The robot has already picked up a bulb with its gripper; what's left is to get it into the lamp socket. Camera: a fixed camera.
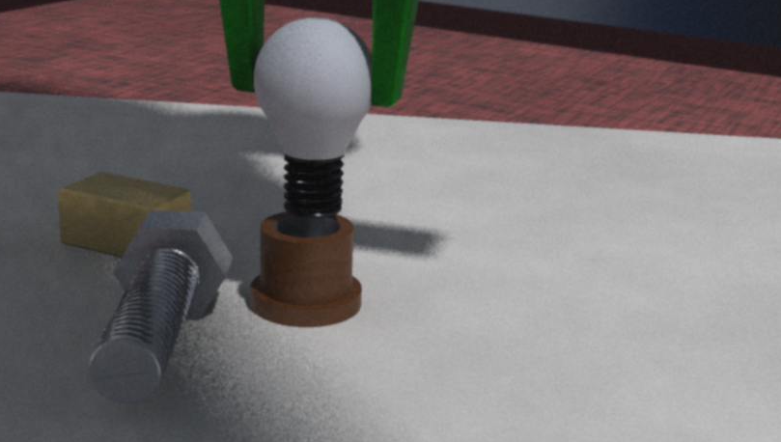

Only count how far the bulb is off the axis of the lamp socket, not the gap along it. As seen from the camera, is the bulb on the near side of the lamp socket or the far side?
far
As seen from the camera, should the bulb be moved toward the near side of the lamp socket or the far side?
near
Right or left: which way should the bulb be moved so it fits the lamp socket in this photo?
left
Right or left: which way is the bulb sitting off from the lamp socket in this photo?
right
